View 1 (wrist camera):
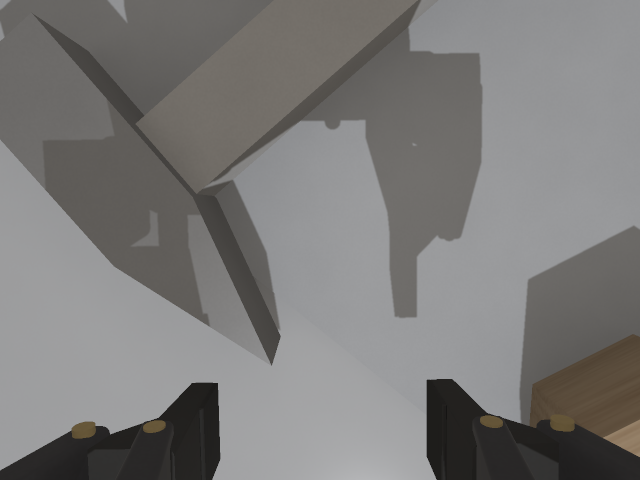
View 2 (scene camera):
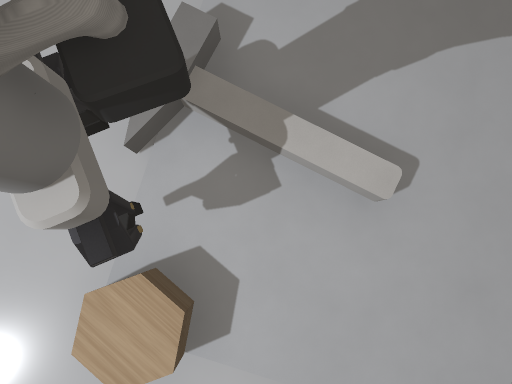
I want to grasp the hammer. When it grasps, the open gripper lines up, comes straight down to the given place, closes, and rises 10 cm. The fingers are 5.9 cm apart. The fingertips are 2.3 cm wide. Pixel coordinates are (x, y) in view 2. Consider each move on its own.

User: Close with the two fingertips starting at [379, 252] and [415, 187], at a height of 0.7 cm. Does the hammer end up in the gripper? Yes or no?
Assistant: No

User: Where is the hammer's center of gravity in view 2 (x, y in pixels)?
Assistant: [184, 77]

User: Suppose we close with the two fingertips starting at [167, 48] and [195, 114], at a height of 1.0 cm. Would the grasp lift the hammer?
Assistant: No.
